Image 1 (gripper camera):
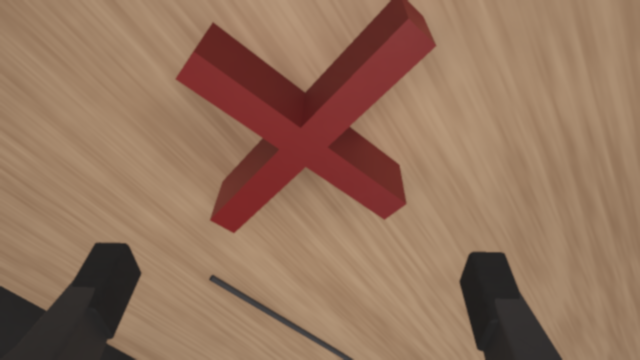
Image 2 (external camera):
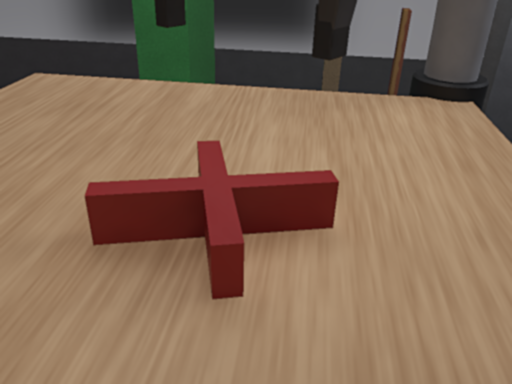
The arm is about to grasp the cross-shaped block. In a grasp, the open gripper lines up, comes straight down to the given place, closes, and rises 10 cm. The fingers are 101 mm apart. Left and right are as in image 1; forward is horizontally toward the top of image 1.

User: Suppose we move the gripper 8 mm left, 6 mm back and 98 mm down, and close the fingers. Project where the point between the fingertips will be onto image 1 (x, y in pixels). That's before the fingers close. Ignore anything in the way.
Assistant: (297, 112)

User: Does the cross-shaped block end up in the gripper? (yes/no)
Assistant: yes
